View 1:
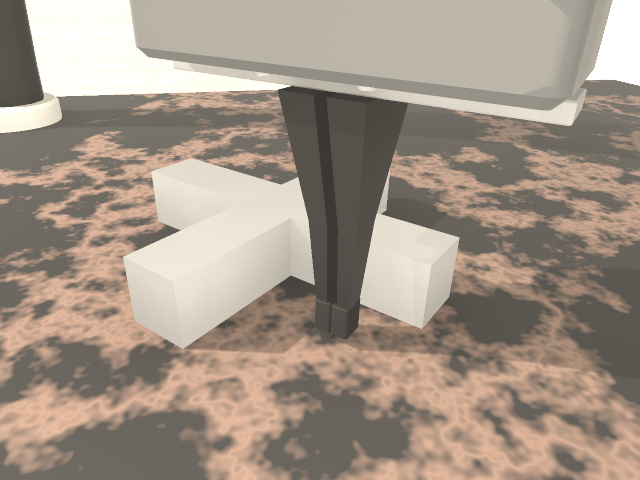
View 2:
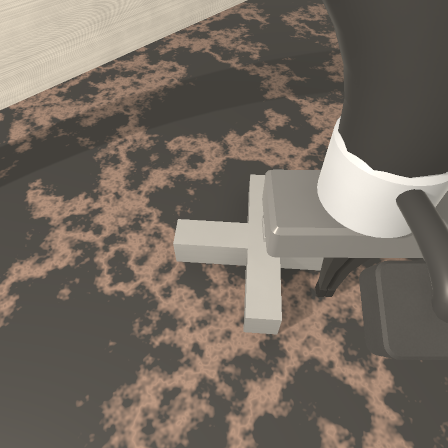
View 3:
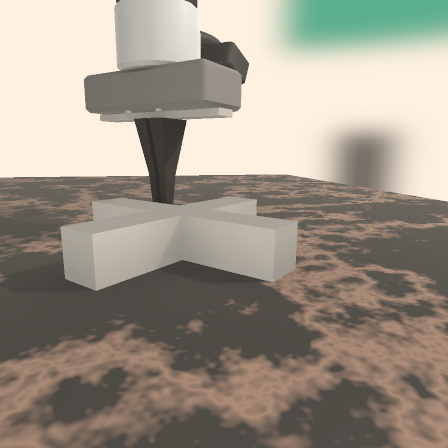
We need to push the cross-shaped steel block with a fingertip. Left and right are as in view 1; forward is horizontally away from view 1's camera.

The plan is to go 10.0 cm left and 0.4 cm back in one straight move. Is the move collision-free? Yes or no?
No
